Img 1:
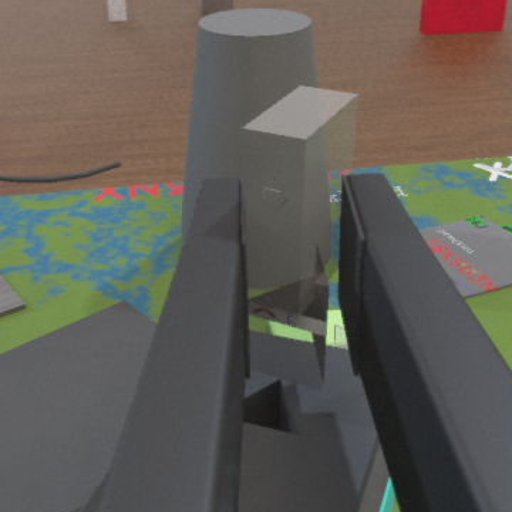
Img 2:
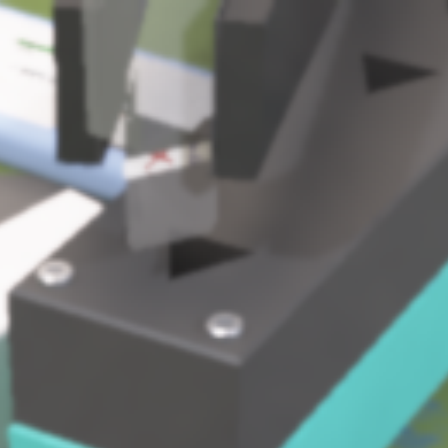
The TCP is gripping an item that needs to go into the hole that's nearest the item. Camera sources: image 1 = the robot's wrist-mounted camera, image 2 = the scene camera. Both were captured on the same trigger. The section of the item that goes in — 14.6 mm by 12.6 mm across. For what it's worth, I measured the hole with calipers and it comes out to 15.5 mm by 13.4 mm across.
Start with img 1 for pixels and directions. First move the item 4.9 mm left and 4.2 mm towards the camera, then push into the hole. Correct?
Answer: No. Turn the item 7 deg counterclockwise, as seen from its rear end. Then make that move, and push it straight in.
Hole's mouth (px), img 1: (264, 408)
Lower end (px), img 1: (293, 368)
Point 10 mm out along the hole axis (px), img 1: (264, 362)
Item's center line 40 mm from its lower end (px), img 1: (301, 158)
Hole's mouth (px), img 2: (198, 253)
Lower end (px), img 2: (161, 230)
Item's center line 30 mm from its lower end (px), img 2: (158, 34)
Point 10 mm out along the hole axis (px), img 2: (199, 193)
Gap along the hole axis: 5.7 mm
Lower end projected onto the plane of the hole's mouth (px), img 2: (161, 264)
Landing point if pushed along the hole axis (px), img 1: (292, 394)

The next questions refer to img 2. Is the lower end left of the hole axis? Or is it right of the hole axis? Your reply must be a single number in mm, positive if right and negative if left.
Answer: -5.7

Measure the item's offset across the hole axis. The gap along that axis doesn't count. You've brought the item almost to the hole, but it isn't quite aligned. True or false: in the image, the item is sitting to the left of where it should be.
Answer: True
